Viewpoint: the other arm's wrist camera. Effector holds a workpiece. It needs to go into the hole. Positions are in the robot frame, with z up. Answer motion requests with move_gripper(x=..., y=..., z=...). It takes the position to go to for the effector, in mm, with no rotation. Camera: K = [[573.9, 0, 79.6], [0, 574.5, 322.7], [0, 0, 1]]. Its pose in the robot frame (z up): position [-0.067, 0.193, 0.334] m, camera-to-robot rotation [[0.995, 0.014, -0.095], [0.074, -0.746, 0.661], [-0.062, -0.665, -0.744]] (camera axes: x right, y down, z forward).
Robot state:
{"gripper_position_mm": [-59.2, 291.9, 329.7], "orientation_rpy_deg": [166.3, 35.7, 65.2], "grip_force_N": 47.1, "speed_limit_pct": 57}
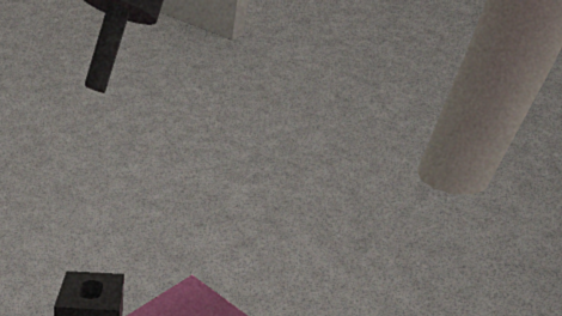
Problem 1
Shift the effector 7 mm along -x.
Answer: move_gripper(x=-66.2, y=291.9, z=329.7)
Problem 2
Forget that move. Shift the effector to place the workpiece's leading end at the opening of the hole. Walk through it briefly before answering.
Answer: Now at [-59.2, 291.9, 329.7]
Move by [-0.4, -18.8, -21.0]
x: -59.2 - 0.4 = -59.6
y: 291.9 - 18.8 = 273.1
z: 329.7 - 21.0 = 308.7
Final answer: move_gripper(x=-59.6, y=273.1, z=308.7)
